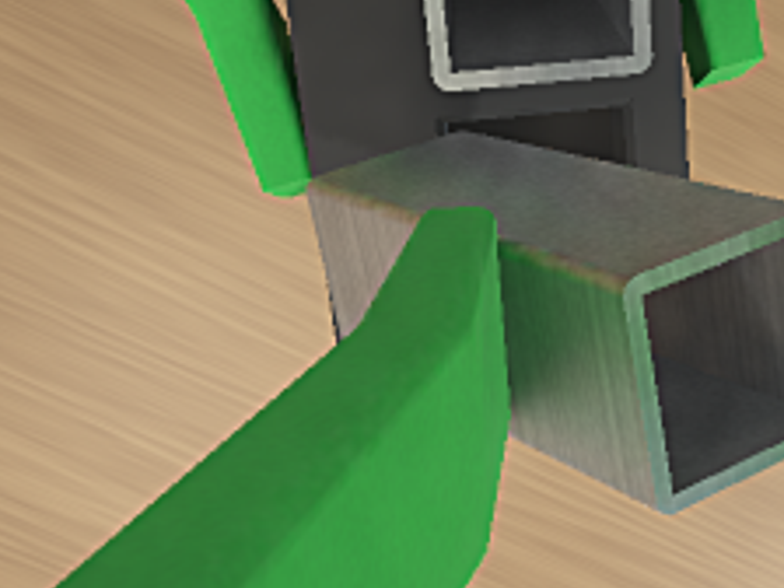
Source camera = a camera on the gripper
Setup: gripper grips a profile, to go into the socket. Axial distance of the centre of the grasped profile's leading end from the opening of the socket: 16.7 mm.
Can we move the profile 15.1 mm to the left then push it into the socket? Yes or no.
No. That move goes the wrong way. Swing the profile's tail end 30 degrees to the left and 4 degrees toward the bottom of the picture, pivoting on its tip. Turn it 5 degrees clockwise, as seen from its tail end. Move the profile 15.1 mm to the right. Then push it straight in.
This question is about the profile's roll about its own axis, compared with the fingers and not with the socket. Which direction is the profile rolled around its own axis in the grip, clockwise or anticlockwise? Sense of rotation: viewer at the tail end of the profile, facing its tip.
anticlockwise
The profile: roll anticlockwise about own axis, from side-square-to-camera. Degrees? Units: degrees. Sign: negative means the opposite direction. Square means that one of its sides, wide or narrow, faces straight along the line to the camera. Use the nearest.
35
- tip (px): (409, 244)
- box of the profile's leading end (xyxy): [303, 127, 505, 362]
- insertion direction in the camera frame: [-0.09, -0.37, 0.93]
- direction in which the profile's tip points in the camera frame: [-0.57, -0.24, 0.79]
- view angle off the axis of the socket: 15 degrees
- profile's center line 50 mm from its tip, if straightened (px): (395, 427)
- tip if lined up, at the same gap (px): (551, 244)
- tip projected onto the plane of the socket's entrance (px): (412, 203)
